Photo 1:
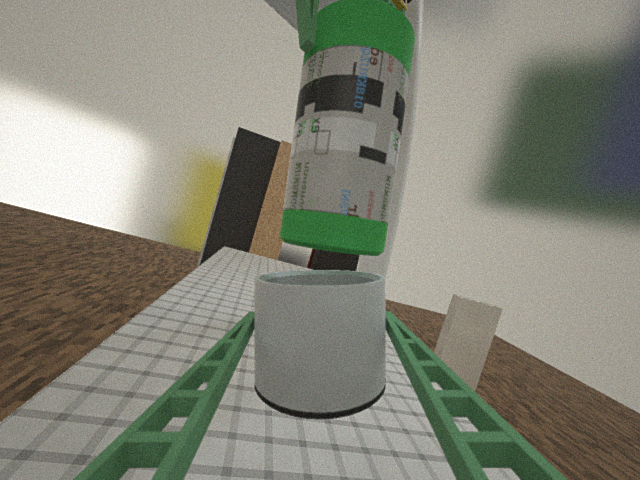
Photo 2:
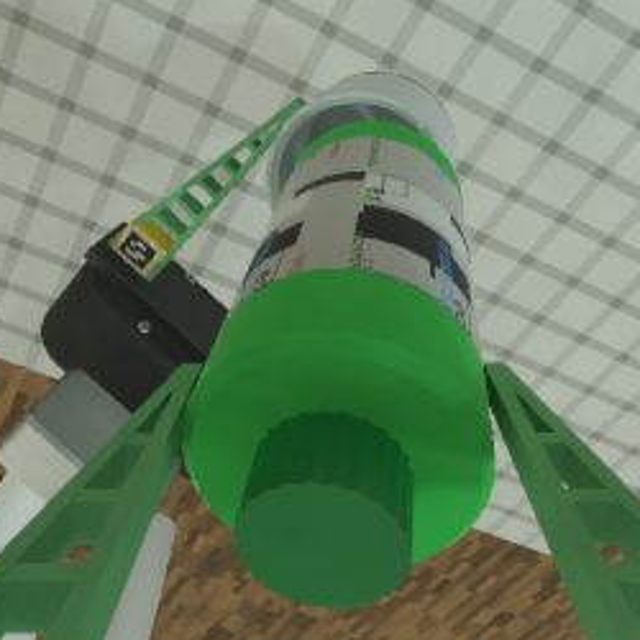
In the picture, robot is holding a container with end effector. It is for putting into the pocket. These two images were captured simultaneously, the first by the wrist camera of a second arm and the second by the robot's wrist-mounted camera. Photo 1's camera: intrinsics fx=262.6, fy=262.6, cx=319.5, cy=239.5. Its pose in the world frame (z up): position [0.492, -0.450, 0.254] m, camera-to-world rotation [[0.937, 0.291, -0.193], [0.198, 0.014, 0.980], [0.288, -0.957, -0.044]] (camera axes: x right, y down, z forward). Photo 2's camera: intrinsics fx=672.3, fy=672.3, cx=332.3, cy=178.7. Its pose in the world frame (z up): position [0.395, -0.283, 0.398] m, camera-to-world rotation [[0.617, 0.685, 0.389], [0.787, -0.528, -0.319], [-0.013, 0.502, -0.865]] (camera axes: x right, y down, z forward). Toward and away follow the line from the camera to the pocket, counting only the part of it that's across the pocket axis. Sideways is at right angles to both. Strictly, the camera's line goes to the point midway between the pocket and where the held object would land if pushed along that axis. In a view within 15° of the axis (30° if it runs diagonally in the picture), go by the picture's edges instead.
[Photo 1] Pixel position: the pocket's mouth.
[319, 276]

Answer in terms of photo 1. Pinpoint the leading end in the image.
[330, 248]

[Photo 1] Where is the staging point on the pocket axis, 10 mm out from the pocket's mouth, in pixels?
[319, 252]

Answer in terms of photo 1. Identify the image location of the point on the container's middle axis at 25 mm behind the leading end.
[338, 192]

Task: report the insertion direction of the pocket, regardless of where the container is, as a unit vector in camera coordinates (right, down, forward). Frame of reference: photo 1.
[0.00, 1.00, -0.01]

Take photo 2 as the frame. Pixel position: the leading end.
[373, 200]

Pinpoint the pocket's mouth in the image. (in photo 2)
[356, 186]

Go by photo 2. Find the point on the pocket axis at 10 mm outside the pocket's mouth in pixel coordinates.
[350, 196]

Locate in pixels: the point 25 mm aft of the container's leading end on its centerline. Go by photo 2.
[366, 246]

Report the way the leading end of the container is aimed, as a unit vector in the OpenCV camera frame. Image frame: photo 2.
[0.12, -0.40, 0.91]

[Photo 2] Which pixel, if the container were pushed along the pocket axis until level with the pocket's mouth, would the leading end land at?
[379, 187]

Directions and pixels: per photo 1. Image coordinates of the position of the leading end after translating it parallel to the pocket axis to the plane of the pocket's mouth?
[330, 274]

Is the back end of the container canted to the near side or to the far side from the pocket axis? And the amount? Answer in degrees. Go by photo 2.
5 degrees to the far side

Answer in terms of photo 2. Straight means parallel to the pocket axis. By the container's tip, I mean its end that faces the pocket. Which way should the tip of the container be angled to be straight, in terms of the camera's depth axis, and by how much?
Away from the camera, 5°

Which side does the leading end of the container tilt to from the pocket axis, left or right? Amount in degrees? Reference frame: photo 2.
7 degrees left

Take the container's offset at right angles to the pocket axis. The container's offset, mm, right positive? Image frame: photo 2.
6.0 mm
